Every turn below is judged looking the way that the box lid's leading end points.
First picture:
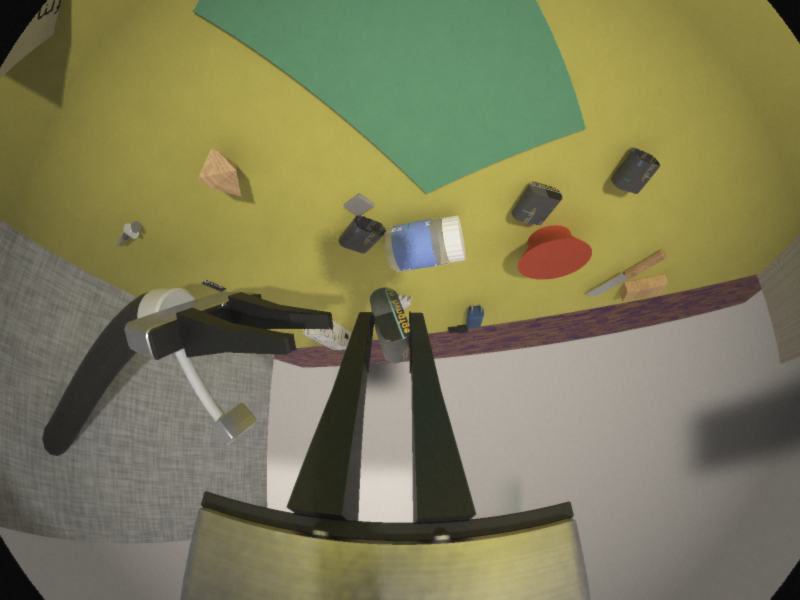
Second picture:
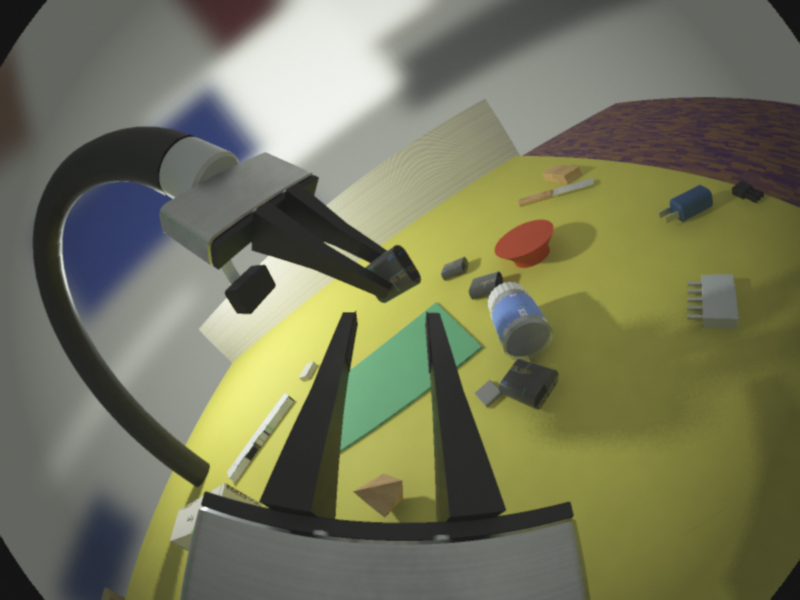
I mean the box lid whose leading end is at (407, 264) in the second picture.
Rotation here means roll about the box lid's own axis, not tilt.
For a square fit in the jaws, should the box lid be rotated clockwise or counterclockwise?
clockwise

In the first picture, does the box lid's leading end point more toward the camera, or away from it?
away
